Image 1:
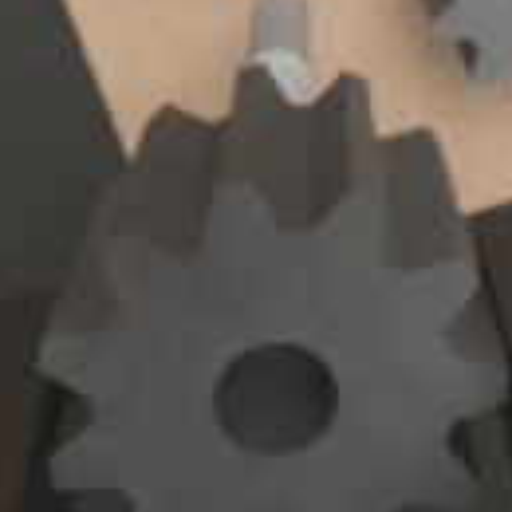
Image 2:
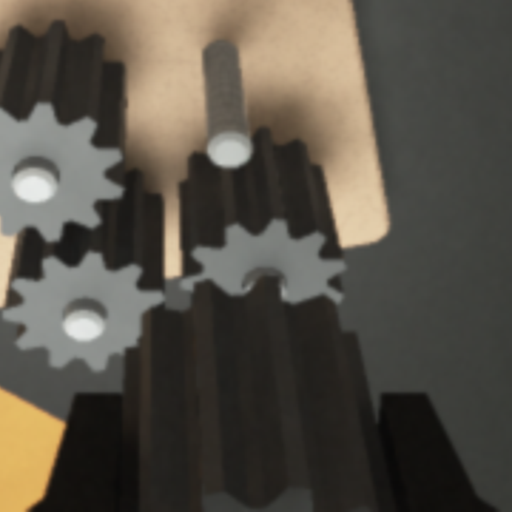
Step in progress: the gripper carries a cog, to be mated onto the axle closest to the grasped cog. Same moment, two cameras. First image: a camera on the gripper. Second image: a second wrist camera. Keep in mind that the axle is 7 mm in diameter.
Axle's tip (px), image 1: (277, 83)
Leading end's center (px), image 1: (284, 235)
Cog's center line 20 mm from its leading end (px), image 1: (277, 372)
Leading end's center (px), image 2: (241, 356)
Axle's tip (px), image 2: (230, 153)
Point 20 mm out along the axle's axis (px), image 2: (241, 256)
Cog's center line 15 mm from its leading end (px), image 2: (253, 487)
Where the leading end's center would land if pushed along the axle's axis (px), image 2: (222, 156)
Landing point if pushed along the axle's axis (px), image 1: (288, 78)

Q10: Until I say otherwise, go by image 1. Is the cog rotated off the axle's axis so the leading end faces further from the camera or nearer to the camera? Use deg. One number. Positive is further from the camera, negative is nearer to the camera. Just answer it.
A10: 2.8

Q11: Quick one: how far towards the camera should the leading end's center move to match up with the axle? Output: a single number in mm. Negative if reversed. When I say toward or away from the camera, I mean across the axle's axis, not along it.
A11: -0.6

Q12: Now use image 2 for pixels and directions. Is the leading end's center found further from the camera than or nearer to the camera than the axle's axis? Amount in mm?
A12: Further, 0.3 mm

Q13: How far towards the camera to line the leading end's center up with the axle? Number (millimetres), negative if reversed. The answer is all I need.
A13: 0.3

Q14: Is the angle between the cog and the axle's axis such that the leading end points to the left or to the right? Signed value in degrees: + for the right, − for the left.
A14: -0.1
